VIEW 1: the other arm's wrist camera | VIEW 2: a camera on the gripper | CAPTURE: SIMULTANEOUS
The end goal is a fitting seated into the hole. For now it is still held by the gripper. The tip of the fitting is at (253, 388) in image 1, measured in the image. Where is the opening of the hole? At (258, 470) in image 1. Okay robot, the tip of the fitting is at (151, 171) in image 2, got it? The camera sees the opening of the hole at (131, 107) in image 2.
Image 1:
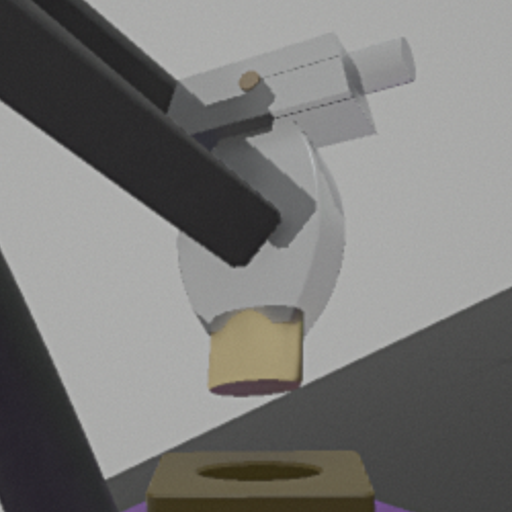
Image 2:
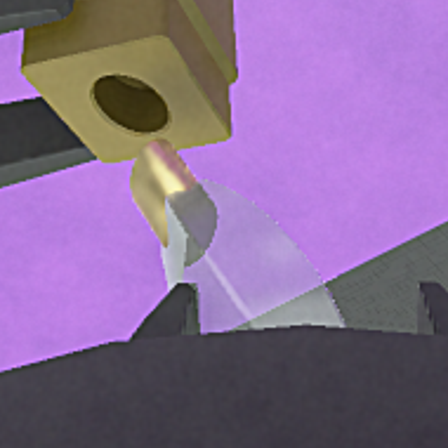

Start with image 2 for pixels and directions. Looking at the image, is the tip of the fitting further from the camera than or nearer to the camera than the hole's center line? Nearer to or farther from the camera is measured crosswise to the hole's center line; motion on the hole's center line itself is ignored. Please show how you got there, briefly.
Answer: Image 2: tip at (151, 171), hole at (131, 107)
Image 1: tip at (253, 388), hole at (258, 470)
Let g be the gap along the axis, d the offset away from image 2's camera, and s the offset to the right in image 2
s ≈ 3.0 mm
In image 2 it looks 9.1 mm out along the axis: 0.85 g + 0.52 d - 0.01 s = 9.1
In image 1 it looks -0.1 mm across the axis (right is positive): 0.92 d + 0.39 s = -0.1
Solving: g = 11.6 mm, d = -1.4 mm
Answer: nearer
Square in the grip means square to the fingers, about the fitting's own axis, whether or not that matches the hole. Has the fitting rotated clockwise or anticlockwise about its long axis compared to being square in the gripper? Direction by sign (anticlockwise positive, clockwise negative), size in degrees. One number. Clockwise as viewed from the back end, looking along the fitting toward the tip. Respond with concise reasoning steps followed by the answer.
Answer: Across its tip, its midline runs from (129, 181) to (173, 162)
Square in the fingers, that would run from (130, 184) to (172, 159)
So it's rolled about 11° clockwise
Answer: -11
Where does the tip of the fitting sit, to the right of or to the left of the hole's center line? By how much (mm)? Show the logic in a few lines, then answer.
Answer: Tip at (151, 171), hole at (131, 107)
Gap along the axis ≈ 11.5 mm
Pushed straight in, it lands at (151, 102)
Its miss has a component of 19.7 px to the right
Scale that way ≈ 6.65 px/mm
Offset = 19.7 / 6.65 = 3.0 mm
Answer: right, 3.0 mm
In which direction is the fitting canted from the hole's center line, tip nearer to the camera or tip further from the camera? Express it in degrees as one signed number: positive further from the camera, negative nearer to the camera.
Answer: 8
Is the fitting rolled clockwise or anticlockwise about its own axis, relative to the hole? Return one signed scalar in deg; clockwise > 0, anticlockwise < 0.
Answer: 26
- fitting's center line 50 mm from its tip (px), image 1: (264, 120)
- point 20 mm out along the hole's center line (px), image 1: (252, 335)
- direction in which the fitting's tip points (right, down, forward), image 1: [-0.10, 0.86, -0.50]
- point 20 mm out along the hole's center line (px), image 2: (130, 231)
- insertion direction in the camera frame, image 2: [-0.03, -0.78, 0.62]
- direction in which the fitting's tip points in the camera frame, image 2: [-0.51, -0.61, 0.61]
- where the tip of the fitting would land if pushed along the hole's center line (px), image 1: (257, 464)
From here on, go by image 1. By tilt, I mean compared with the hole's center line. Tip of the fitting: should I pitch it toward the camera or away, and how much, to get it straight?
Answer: Away, 30°
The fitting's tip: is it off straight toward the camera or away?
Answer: Toward, by 30°.
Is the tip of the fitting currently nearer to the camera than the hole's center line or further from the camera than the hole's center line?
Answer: further
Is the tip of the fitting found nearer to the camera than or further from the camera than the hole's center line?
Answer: further
